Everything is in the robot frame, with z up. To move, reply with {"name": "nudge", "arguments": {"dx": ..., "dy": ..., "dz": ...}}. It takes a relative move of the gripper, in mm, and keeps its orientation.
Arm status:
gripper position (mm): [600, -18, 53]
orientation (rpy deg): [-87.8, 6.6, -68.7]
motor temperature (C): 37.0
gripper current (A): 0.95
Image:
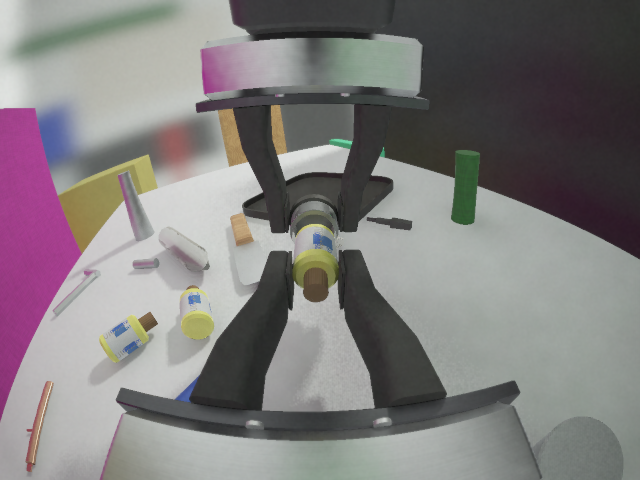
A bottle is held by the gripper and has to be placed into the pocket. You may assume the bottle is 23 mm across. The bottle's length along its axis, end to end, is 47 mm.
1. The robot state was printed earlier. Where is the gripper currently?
[600, -18, 53]
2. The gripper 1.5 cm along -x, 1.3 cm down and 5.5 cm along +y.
{"name": "nudge", "arguments": {"dx": -15, "dy": 55, "dz": -13}}
